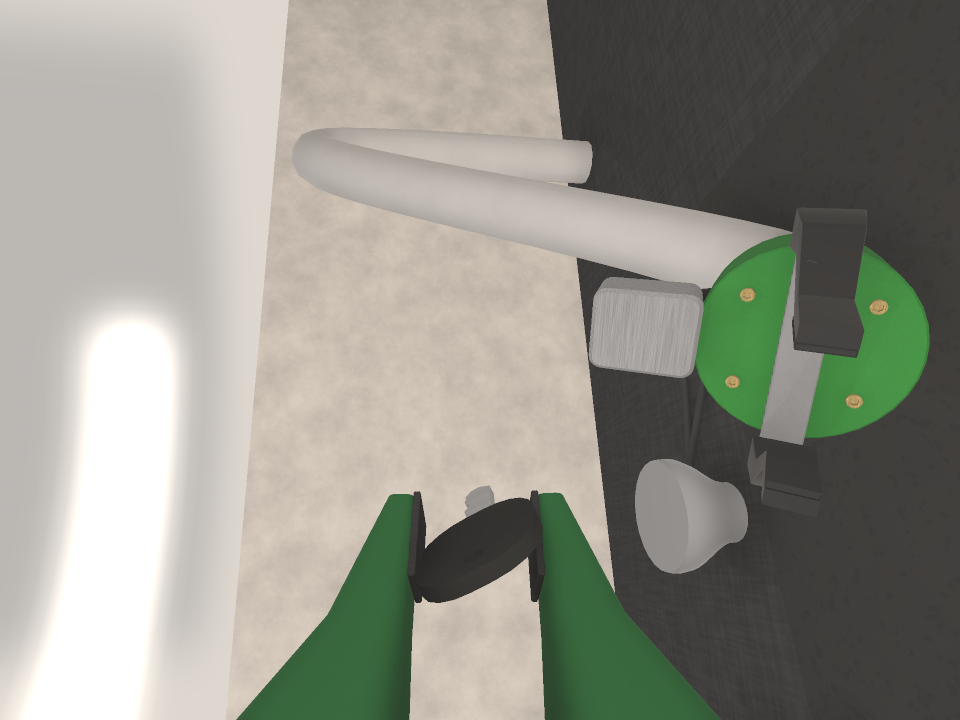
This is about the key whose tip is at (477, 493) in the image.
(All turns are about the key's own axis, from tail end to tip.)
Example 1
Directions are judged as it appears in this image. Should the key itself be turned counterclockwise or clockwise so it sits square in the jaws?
Clockwise
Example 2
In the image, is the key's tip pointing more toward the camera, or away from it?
Away
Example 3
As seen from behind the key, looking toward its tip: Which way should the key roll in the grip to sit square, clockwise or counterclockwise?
Clockwise
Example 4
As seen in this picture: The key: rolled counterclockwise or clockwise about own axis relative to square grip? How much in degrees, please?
Counterclockwise, 28°
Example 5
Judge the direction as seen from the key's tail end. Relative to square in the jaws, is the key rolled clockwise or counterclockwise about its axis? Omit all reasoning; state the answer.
Counterclockwise
